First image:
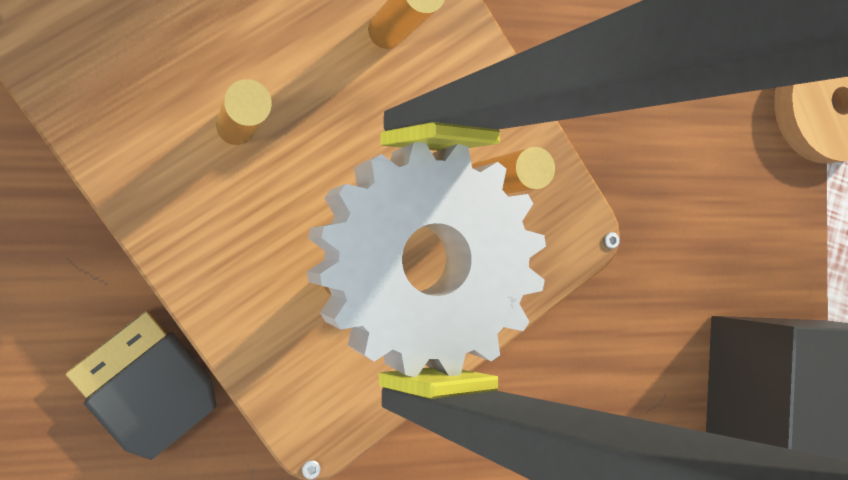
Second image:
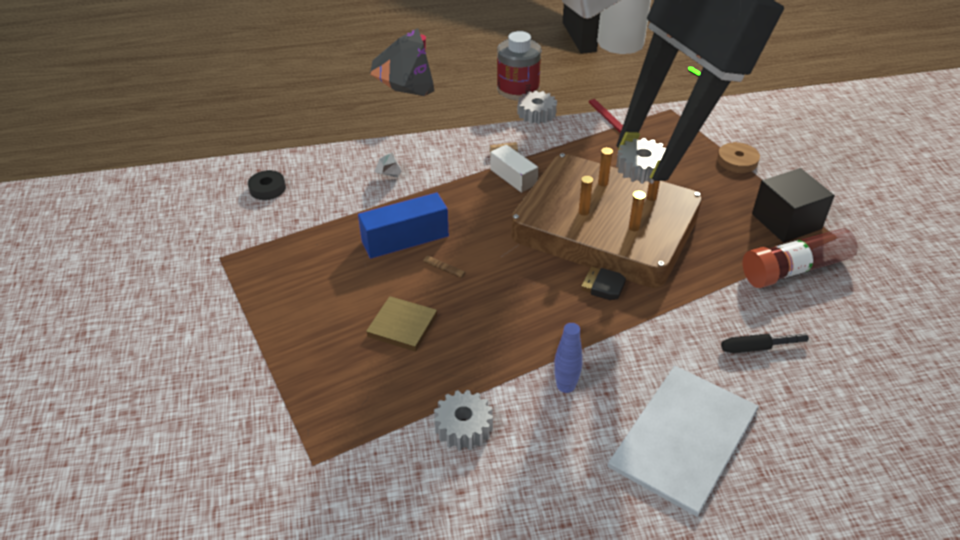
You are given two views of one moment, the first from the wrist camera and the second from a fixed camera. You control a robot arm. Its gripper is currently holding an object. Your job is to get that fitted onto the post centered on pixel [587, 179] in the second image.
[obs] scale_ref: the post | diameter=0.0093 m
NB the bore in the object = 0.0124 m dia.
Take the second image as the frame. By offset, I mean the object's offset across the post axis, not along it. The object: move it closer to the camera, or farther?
Farther
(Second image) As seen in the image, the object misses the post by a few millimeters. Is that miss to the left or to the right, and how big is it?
To the right, 41.9 mm
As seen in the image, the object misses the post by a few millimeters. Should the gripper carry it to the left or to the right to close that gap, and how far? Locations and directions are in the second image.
To the left, 41.9 mm
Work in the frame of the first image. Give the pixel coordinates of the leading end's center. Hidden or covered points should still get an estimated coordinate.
(414, 258)
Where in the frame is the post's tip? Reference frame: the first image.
(248, 102)
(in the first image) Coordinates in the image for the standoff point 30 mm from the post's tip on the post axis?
(262, 74)
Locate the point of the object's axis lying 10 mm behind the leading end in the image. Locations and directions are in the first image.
(429, 259)
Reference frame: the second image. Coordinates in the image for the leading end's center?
(641, 168)
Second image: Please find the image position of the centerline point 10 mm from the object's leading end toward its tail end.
(643, 157)
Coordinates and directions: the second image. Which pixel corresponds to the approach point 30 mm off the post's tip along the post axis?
(590, 149)
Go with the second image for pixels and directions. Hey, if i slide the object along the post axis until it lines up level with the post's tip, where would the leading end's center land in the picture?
(638, 189)
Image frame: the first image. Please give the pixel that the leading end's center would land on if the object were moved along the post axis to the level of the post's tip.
(387, 256)
